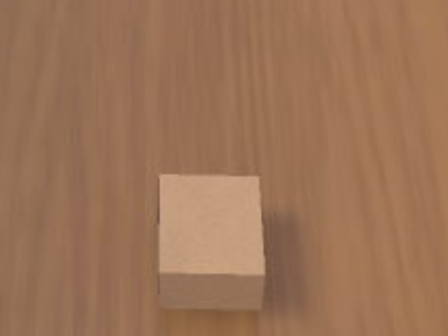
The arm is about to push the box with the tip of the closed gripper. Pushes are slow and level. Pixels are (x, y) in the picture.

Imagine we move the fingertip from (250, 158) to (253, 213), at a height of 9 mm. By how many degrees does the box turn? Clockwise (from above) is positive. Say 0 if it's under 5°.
12
